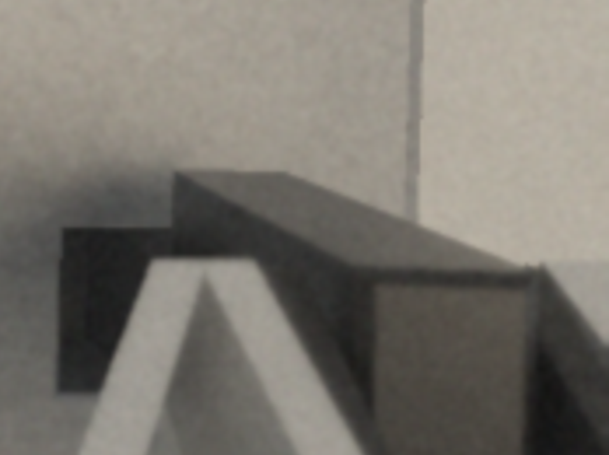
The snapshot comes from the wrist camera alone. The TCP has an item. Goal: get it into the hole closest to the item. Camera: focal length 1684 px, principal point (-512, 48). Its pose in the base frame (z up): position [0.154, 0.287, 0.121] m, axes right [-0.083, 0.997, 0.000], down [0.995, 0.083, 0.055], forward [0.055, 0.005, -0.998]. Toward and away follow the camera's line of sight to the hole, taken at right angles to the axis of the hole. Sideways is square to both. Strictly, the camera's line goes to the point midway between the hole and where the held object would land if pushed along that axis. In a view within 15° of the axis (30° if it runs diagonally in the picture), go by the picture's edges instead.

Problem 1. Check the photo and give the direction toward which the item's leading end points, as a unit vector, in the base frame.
[0.01, 0.22, -0.98]

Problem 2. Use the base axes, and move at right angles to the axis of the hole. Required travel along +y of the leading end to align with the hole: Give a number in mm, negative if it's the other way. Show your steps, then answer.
Move down in the image ≈ 5.3 mm, along [0.94, -0.35, 0.00]
Move farther from the camera ≈ -0.6 mm, along [0.35, 0.94, 0.00]
y: 5.3 × -0.35 + -0.6 × 0.94 = -2.4 mm
Answer: -2.4

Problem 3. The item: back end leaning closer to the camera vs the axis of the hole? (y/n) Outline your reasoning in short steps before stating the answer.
If it were straight, the item would be seen about 25° from end-on
It's seen about 14° from end-on
Its back end leans 25 - 14 = 11° closer to the camera, so its leading end points farther from the camera
Answer: yes

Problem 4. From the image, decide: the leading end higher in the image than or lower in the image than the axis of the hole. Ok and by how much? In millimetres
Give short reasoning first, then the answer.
Leading end at (224, 249), hole at (119, 312)
Gap along the axis ≈ 6.2 mm
Pushed straight in, it lands at (174, 229)
Its miss has a component of 99.0 px up in the image
Scale that way ≈ 18.78 px/mm
Offset = 99.0 / 18.78 = 5.3 mm
Answer: higher, 5.3 mm

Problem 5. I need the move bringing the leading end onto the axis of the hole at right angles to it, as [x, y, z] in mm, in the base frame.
[4.7, -2.5, 0.0]

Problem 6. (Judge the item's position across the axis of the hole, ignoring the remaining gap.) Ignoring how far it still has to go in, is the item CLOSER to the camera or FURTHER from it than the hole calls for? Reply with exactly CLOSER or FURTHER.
FURTHER

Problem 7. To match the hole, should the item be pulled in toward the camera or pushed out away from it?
Pulled in
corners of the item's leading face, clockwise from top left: (181, 178), (271, 180), (268, 320), (179, 316)
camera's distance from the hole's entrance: 9.7 cm
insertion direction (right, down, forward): [0.00, -0.05, 1.00]
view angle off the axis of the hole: 23°
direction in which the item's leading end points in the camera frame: [0.21, -0.03, 0.98]
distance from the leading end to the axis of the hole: 5.3 mm
